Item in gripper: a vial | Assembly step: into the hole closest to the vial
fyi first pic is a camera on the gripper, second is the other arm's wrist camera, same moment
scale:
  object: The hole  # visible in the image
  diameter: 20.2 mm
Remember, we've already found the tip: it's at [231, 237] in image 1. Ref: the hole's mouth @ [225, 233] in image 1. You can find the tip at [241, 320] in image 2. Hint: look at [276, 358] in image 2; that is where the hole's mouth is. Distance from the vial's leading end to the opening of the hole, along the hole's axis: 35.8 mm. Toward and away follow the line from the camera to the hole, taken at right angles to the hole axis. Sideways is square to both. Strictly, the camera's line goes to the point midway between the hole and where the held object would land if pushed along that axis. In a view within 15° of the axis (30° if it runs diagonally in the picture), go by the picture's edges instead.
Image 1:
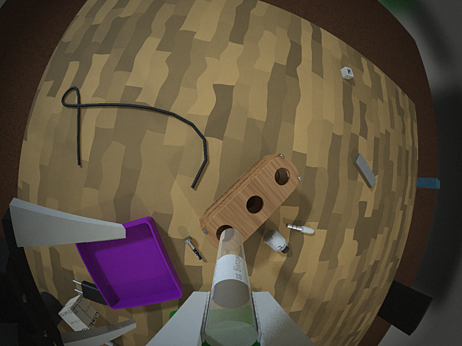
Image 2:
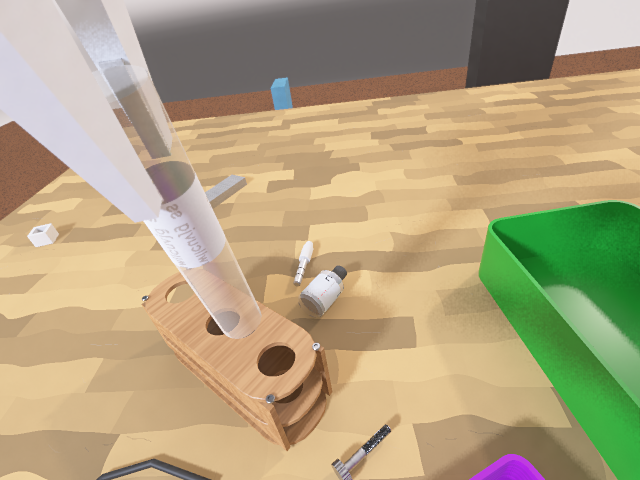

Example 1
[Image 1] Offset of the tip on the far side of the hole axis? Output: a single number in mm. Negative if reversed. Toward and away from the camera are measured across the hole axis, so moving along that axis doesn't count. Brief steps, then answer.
Image 1: tip at [231, 237], hole at [225, 233]
Image 2: tip at [241, 320], hole at [276, 358]
Let g be the gap along the axis, d the offset away from image 1's camera, and s the offset to the right in image 1
s ≈ 2.4 mm
In image 1 it looks 5.5 mm out along the axis: 0.37 g + 0.93 d - 0.01 s = 5.5
In image 2 it looks 21.0 mm out along the axis: 0.59 g + 0.22 d + 0.78 s = 21.0
Solving: g = 35.5 mm, d = -8.2 mm
=> -8.2
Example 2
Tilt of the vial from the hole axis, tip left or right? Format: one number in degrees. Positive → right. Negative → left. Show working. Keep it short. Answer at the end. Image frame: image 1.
Tip at [231, 237]
50 mm back along its center line: [231, 265]
If it were straight, that would be at [248, 264]
The difference has a component of 14.9 px left
At about 1.63 px/mm, that's 14.9 / 1.63 = 9.1 mm
Its rear end leans asin(9.1 / 50) = 10° that way, so its tip points right
=> 10
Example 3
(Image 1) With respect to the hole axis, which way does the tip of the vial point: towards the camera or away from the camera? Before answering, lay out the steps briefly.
Tip at [231, 237]
50 mm back along its center line: [231, 265]
If it were straight, that would be at [248, 264]
The difference has a component of 7.5 px towards the camera
At about 1.34 px/mm, that's 7.5 / 1.34 = 5.6 mm
Its rear end leans asin(5.6 / 50) = 6° that way, so its tip points away from the camera
=> away
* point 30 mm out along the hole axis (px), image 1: [231, 244]
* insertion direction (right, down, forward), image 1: [-0.22, -0.01, 0.98]
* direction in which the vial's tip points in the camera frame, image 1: [0.00, 0.00, 1.00]
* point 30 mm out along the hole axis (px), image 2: [263, 321]
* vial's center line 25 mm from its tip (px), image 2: [224, 290]
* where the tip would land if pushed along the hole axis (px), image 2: [259, 365]
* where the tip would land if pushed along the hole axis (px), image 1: [223, 226]
